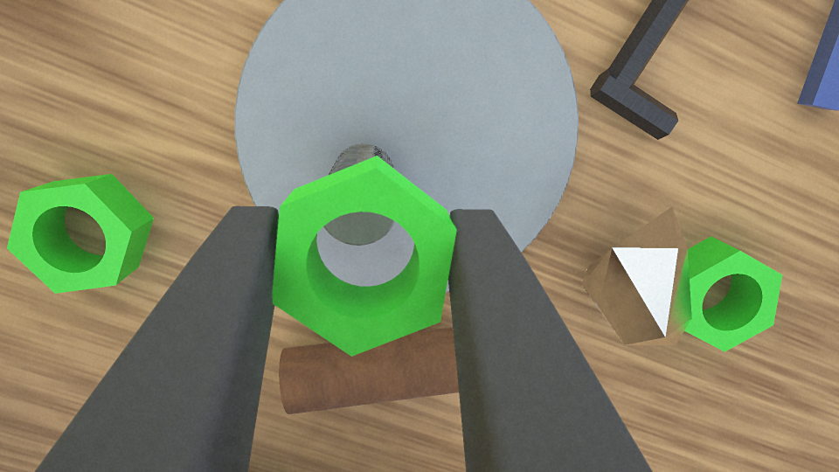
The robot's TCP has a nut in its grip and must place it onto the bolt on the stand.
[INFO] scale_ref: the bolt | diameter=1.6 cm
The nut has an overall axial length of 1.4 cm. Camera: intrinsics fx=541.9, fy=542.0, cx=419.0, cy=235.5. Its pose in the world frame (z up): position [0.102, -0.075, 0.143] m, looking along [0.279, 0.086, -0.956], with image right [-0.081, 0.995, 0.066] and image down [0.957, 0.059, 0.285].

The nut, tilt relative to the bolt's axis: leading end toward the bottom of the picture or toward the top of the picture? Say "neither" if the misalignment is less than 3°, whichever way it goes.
neither
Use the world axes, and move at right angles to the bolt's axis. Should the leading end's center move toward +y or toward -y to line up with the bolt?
-y
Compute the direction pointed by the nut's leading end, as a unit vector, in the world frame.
[0.01, 0.00, -1.00]
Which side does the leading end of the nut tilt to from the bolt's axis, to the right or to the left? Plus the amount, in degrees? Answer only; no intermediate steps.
0°
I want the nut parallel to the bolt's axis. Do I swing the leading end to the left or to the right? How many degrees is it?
0°
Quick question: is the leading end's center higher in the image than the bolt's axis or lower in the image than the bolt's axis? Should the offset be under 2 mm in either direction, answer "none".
lower
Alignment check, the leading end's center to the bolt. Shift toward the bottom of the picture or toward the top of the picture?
up
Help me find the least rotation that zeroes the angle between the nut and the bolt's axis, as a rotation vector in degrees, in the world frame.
[0, 1, 0]
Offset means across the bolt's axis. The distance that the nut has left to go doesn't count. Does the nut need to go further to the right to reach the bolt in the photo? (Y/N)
N
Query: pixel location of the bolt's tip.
(357, 207)
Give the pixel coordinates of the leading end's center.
(365, 240)
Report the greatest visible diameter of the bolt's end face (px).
76 px
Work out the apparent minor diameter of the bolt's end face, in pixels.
73 px
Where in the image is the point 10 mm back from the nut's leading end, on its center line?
(364, 259)
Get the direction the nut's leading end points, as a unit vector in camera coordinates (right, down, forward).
[-0.07, -0.27, 0.96]
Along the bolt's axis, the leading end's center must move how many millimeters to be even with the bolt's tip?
Hard to tell from nearly end-on: probably 6 to 17 mm. A side view would help.
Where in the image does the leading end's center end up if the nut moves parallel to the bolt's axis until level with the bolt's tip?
(367, 222)
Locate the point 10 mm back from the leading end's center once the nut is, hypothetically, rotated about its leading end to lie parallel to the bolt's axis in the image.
(364, 259)
